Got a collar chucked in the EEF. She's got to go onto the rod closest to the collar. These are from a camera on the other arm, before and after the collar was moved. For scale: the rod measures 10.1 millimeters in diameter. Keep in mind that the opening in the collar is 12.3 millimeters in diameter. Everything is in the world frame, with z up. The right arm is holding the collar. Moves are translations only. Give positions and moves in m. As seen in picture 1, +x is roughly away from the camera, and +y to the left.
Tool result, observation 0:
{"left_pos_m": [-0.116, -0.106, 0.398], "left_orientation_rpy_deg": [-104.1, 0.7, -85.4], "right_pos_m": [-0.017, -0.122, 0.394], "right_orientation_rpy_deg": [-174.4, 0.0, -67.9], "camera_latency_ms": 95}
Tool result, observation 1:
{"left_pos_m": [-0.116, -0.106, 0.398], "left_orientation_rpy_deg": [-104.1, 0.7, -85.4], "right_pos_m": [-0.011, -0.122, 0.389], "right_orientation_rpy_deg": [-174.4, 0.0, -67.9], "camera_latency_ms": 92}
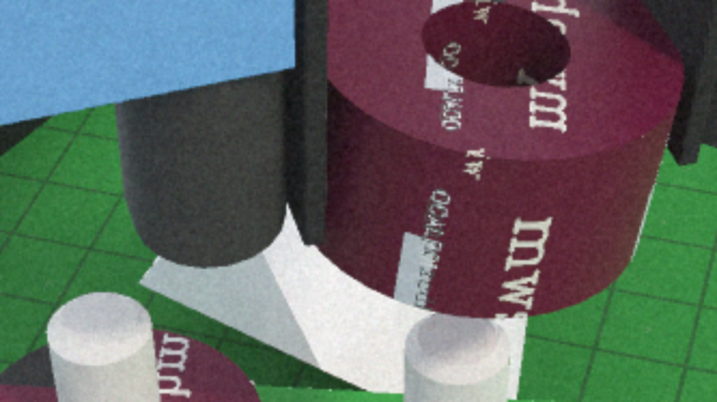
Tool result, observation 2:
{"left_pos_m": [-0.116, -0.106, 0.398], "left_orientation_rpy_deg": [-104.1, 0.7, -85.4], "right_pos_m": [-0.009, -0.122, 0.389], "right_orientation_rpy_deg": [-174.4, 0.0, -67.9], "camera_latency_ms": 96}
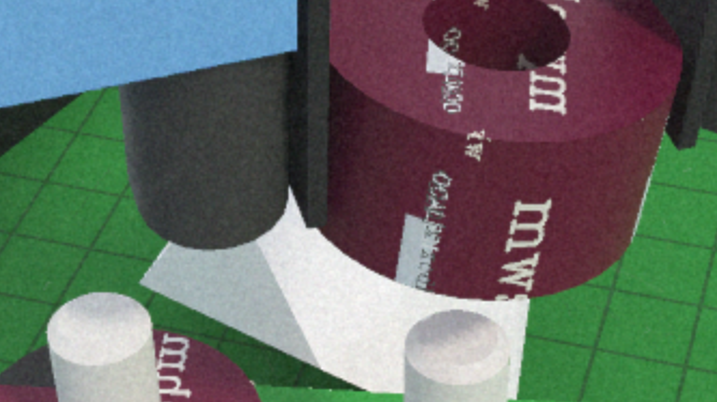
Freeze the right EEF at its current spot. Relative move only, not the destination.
[0.000, 0.000, 0.000]

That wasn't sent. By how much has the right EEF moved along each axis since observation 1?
[0.002, 0.000, 0.000]

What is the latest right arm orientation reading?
[-174.4, 0.0, -67.9]
